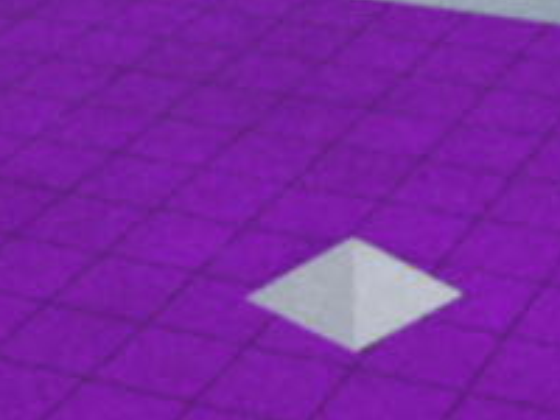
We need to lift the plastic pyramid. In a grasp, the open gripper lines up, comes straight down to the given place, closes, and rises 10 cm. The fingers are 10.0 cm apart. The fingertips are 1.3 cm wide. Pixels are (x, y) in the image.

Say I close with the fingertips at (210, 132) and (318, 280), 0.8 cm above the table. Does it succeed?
No
